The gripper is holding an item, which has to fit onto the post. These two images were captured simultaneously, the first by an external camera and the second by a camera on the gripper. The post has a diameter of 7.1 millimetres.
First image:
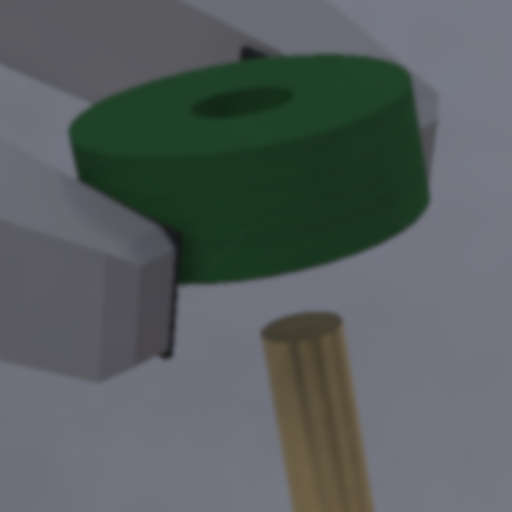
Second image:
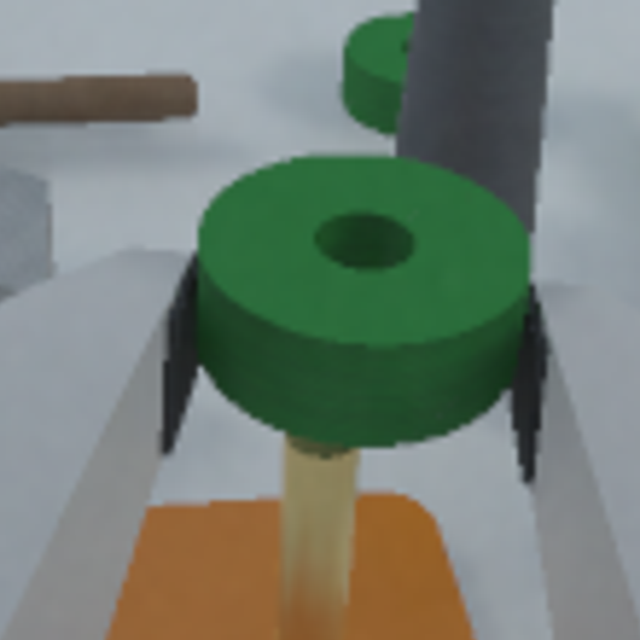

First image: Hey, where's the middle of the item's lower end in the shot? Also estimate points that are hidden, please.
(265, 224)
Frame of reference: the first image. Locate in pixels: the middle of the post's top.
(301, 326)
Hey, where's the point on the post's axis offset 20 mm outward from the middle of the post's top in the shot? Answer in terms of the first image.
(263, 108)
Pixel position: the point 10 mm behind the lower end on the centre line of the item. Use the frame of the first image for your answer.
(244, 112)
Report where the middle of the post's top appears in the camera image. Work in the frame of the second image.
(323, 432)
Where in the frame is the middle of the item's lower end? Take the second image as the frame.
(356, 343)
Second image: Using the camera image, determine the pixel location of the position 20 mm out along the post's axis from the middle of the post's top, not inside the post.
(335, 251)
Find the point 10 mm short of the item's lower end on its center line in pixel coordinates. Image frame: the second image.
(364, 249)
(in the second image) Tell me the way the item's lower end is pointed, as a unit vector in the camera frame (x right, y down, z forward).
[-0.09, 0.87, 0.49]
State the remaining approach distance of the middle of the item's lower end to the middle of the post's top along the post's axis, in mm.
10 mm
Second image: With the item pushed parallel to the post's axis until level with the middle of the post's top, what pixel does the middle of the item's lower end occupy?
(349, 433)
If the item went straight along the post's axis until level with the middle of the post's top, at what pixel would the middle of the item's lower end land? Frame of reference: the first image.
(285, 337)
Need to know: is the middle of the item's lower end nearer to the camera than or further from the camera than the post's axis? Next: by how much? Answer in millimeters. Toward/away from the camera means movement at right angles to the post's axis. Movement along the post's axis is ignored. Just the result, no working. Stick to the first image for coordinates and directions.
nearer, 2 mm
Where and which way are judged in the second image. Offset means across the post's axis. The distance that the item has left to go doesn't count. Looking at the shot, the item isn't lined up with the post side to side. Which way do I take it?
Left
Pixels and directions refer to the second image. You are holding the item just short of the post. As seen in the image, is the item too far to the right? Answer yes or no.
Yes
